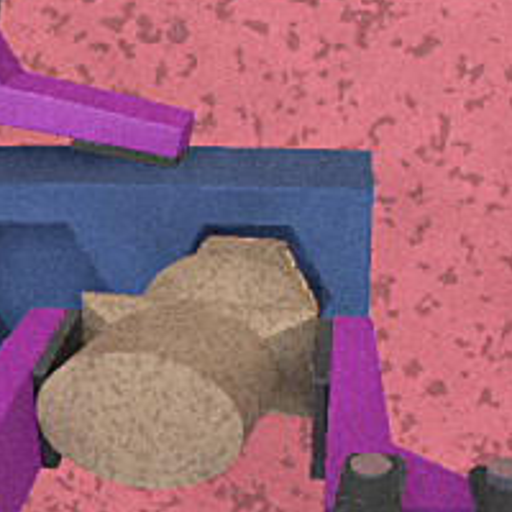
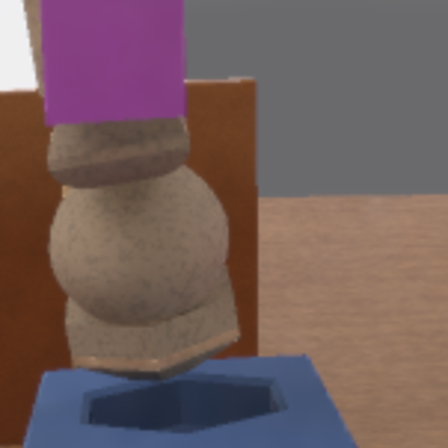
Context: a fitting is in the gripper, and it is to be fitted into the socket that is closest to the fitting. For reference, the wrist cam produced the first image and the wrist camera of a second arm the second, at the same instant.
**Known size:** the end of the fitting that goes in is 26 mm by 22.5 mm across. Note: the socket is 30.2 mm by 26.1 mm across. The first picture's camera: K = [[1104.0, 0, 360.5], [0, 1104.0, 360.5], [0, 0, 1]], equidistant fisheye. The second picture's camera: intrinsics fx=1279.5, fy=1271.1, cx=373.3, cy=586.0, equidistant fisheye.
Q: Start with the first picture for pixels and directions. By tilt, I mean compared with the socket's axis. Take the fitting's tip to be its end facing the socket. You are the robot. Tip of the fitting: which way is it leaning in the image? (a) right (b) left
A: a
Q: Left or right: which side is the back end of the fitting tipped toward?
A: Left
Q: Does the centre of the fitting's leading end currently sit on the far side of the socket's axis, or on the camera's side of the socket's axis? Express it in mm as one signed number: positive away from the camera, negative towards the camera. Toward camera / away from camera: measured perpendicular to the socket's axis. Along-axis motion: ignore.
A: -2.9
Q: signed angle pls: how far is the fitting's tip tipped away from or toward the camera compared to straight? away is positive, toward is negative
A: +4°
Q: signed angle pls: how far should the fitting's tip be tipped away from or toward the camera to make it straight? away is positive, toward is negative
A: -4°
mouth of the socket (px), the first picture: [246, 295]
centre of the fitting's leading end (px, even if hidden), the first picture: [253, 291]
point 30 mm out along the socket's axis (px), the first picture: [230, 365]
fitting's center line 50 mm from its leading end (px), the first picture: [168, 386]
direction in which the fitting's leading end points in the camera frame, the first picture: [0.15, -0.32, 0.93]
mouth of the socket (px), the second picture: [182, 400]
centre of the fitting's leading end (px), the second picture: [160, 366]
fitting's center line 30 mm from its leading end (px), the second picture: [125, 161]
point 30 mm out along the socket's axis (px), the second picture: [171, 187]
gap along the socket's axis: 4.7 mm
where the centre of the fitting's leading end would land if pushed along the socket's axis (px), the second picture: [162, 398]
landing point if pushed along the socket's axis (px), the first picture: [255, 282]
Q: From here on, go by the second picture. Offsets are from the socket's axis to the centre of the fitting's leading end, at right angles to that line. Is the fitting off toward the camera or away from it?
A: away
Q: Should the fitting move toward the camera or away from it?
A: toward
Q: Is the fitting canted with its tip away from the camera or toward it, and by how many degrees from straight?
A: Tip away from the camera, 9°
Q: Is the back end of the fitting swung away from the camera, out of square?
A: No
